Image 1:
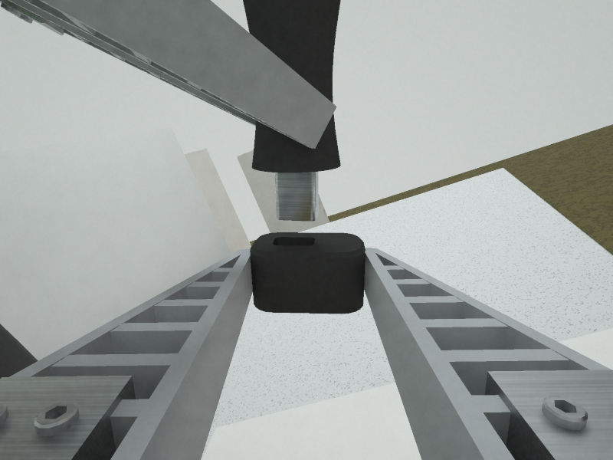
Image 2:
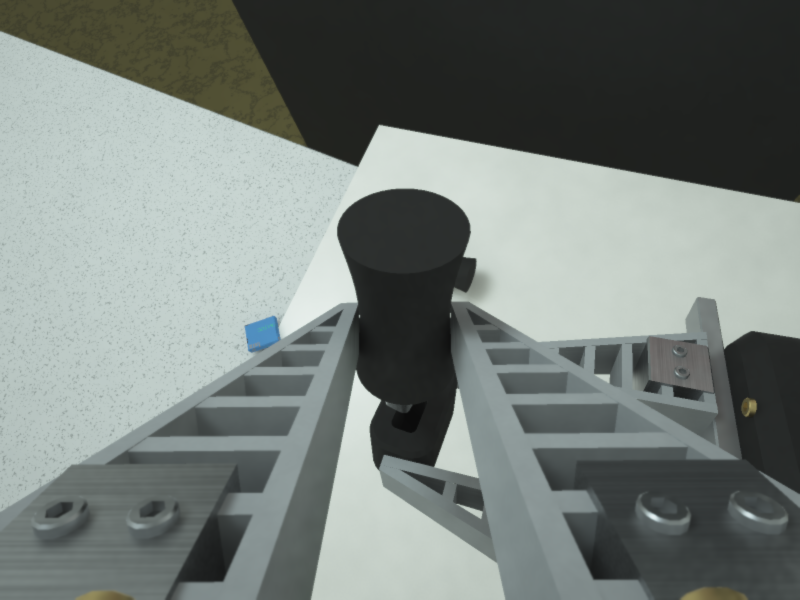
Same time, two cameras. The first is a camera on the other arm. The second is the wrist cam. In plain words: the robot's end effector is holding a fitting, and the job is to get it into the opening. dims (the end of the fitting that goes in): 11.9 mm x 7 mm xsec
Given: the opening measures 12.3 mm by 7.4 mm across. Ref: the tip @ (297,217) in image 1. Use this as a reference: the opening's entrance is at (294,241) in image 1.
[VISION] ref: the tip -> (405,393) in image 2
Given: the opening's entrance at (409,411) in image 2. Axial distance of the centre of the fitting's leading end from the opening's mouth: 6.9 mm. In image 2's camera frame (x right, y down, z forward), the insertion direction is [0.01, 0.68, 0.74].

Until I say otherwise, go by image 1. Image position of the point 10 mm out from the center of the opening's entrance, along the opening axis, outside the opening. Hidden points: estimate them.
(293,208)
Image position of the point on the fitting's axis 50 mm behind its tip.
(292,28)
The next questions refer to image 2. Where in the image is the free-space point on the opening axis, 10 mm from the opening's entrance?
(409,392)
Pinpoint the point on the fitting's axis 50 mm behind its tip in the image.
(404,260)
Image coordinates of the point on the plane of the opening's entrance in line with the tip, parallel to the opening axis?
(405,406)
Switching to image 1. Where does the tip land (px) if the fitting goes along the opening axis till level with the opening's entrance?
(298,239)
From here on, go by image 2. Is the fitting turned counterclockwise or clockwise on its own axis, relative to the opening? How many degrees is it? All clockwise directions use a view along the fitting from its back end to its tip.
Clockwise, 8°
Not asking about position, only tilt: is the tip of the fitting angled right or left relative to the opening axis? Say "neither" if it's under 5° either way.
neither
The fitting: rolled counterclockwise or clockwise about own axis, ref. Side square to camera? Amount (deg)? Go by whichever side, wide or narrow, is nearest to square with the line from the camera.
Clockwise, 29°
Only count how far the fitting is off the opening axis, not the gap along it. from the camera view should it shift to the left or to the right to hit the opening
to the right
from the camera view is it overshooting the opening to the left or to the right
to the left
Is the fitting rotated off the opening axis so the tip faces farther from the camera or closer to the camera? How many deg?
0°
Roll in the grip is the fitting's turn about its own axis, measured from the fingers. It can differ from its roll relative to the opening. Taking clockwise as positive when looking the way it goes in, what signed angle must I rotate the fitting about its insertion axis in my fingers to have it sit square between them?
-29°
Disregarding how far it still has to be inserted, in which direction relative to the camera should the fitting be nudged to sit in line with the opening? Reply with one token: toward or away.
toward
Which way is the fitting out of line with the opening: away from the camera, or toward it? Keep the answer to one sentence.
It is out of line away from the camera.
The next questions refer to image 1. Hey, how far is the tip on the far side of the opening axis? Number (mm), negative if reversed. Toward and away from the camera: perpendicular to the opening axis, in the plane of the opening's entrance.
1.5
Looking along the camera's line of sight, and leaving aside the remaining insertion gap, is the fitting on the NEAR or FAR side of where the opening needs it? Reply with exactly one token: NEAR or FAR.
FAR
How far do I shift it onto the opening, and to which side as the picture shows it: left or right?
1.3 mm to the left
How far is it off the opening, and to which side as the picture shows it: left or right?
1.3 mm to the right
